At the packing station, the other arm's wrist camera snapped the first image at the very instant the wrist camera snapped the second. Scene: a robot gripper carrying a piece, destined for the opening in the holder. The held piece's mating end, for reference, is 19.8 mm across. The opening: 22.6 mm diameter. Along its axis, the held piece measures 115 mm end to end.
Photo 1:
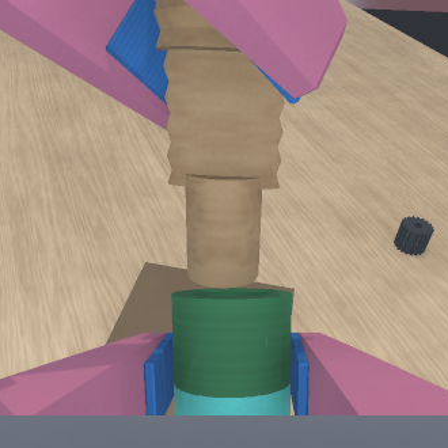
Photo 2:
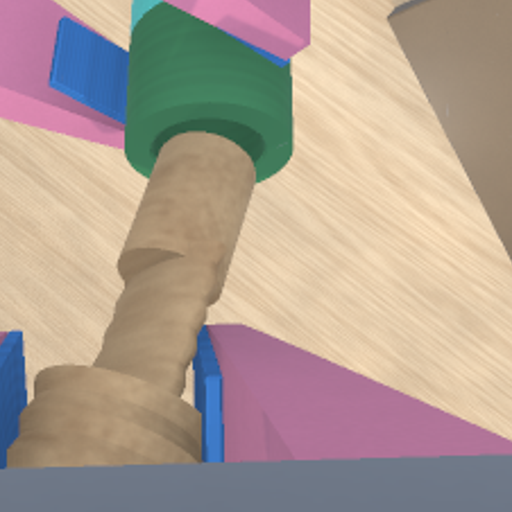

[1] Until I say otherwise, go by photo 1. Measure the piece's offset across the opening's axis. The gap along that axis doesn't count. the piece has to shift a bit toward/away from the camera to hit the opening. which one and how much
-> away, 2 mm
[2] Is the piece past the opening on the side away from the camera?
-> No
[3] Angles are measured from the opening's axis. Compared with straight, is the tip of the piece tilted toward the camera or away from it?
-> The tip is tilted 17° away from the camera.
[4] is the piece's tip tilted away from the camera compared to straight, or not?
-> yes
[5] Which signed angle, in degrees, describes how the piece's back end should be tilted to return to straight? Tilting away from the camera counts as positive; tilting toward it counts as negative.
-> +17°
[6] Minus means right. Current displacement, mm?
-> 2 mm
